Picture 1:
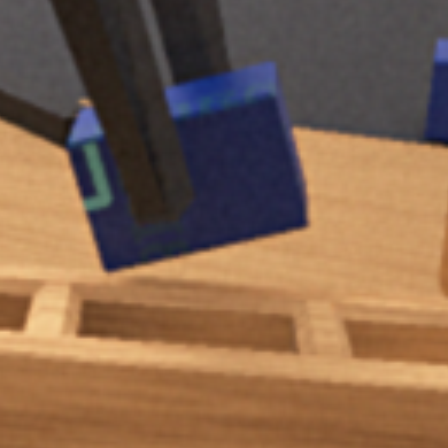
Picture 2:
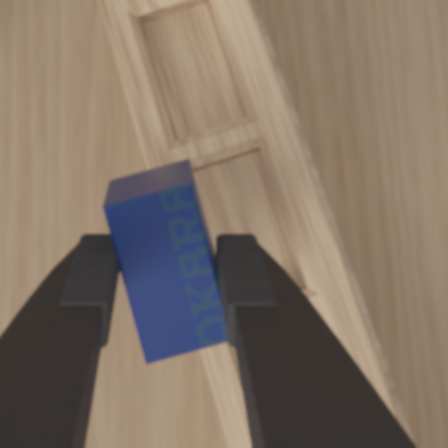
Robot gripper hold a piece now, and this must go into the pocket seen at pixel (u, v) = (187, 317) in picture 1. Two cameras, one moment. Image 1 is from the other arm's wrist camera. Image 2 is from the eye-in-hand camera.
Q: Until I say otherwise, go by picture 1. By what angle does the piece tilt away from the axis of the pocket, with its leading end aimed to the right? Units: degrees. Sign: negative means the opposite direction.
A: 19.2

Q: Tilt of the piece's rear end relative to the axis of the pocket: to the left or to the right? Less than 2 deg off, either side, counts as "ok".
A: Left

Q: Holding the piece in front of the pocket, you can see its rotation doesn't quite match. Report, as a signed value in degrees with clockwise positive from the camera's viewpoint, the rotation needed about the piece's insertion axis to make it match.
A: -3.1 degrees

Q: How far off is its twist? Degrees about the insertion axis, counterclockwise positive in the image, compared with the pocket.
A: -3.1

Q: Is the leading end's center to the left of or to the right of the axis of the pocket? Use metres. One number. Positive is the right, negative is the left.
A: 0.0020

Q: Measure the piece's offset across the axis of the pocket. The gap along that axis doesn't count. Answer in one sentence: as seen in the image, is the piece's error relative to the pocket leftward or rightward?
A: Its error is rightward.

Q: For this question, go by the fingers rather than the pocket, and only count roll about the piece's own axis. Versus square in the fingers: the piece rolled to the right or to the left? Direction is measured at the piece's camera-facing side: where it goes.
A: Right

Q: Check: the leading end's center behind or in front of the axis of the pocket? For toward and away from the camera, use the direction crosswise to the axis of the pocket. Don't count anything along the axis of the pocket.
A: Behind

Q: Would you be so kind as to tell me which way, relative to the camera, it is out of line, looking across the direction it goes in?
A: Away from the camera

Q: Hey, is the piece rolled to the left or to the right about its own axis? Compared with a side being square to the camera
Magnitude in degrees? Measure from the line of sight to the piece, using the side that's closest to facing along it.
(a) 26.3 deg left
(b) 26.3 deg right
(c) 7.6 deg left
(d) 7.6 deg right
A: c
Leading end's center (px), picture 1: [207, 231]
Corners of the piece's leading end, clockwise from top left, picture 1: [118, 234], [303, 191], [305, 228], [109, 273]
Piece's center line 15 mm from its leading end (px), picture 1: [183, 144]
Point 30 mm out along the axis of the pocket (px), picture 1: [203, 124]
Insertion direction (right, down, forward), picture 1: [-0.03, 0.95, 0.32]
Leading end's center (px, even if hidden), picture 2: [168, 238]
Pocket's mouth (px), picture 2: [243, 227]
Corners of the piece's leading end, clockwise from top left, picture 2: [113, 181], [186, 161], [223, 295], [150, 315]
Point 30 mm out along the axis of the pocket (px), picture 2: [234, 225]
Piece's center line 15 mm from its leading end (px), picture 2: [168, 261]
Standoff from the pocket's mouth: 0.0085 m
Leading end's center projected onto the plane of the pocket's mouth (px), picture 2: [174, 238]
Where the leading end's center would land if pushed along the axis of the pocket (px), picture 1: [203, 281]
